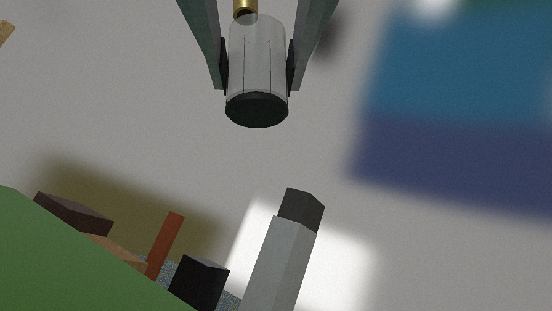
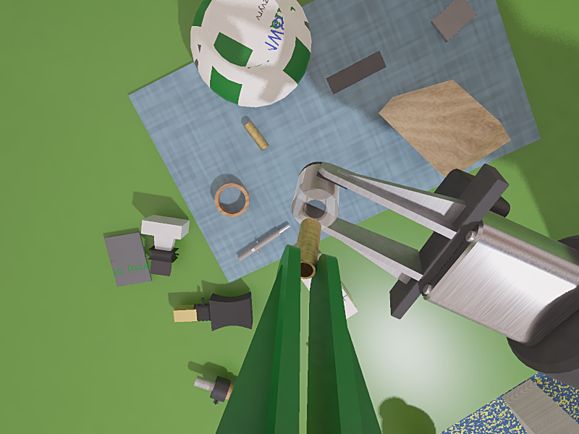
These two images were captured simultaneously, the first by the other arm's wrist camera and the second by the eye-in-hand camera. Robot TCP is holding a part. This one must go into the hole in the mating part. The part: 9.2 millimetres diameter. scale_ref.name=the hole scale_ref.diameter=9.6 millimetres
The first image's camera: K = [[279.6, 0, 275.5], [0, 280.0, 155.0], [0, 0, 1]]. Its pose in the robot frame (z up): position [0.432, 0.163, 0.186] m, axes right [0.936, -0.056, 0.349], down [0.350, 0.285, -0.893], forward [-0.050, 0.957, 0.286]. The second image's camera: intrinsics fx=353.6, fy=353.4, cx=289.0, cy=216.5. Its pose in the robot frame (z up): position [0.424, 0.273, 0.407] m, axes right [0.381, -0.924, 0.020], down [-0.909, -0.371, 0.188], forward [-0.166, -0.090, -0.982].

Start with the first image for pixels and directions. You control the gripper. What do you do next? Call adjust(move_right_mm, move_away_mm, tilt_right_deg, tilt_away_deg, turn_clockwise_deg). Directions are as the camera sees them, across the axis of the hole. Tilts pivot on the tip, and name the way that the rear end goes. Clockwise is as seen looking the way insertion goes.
adjust(4.4, 0.3, 2, 0, 0)
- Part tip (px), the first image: [245, 16]
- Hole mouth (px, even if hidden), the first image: [257, 34]
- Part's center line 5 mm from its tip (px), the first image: [245, 5]
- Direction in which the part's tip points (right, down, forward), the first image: [0.04, 0.96, -0.29]
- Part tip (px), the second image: [310, 226]
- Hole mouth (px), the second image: [314, 210]
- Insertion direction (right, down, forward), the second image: [0.12, -0.50, 0.85]
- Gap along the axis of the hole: 8 mm
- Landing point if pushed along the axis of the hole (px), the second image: [312, 218]
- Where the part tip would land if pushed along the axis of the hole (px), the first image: [245, 33]
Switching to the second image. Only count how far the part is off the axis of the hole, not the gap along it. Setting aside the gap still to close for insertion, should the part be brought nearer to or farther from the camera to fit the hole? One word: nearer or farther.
nearer
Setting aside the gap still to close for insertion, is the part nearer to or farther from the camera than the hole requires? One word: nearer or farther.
farther
